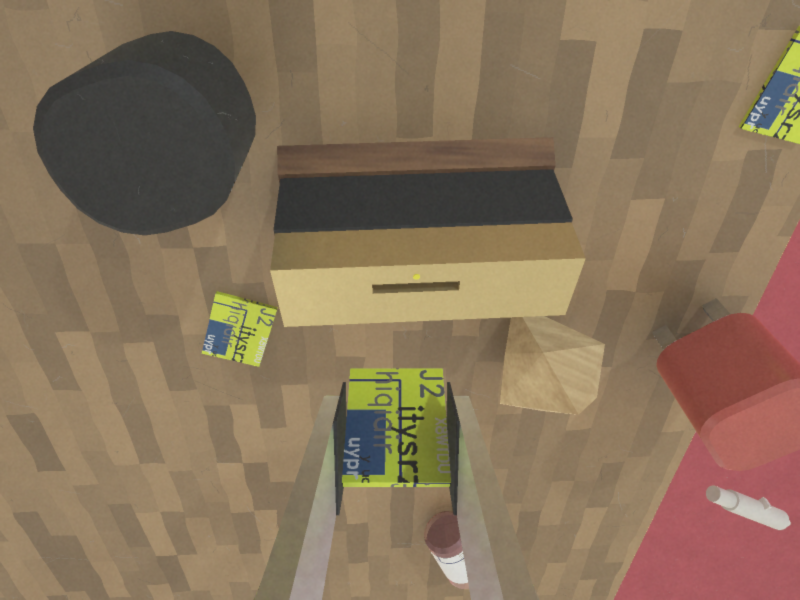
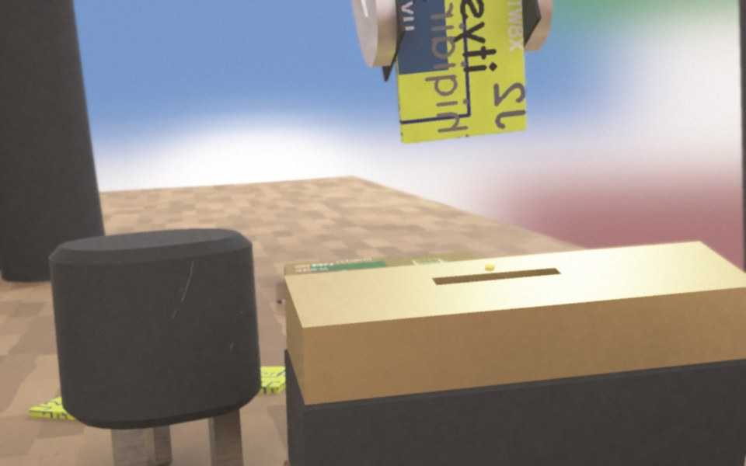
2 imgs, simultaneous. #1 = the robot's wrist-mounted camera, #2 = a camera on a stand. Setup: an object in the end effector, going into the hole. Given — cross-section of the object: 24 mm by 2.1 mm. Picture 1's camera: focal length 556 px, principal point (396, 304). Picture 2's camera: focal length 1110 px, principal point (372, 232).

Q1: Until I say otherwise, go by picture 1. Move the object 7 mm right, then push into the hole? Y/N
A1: No. Swing the object's rear end 3° right and 5° farther from the camera, pivoting on its leading end. Then make that move, and slide it straight in.
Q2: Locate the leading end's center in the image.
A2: (396, 370)
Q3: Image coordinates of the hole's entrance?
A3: (416, 287)
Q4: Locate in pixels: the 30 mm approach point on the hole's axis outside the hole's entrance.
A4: (424, 372)
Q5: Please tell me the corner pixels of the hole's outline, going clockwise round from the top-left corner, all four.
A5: (372, 284), (460, 281), (459, 290), (372, 293)
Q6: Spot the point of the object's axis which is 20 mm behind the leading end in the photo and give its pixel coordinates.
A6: (396, 437)
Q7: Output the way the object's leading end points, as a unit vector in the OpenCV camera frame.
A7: [0.00, -0.71, 0.71]
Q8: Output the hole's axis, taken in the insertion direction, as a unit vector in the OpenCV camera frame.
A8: [-0.05, -0.76, 0.65]
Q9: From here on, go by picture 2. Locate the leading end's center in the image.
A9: (464, 136)
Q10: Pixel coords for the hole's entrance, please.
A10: (497, 276)
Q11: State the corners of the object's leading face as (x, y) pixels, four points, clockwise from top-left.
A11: (400, 142), (523, 128), (526, 130), (403, 144)
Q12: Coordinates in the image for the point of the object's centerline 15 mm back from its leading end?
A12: (459, 56)
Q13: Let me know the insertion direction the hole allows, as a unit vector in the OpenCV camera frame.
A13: [0.01, 0.94, 0.33]
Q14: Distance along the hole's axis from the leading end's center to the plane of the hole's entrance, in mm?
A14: 29 mm
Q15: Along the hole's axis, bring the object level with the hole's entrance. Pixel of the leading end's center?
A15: (461, 279)
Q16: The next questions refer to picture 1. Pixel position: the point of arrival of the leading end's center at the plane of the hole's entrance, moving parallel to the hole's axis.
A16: (391, 288)
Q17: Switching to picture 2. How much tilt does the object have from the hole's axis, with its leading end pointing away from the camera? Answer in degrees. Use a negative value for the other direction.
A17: -3
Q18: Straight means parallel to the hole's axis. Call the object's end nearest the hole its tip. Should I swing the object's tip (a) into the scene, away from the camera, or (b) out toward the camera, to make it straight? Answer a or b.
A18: a
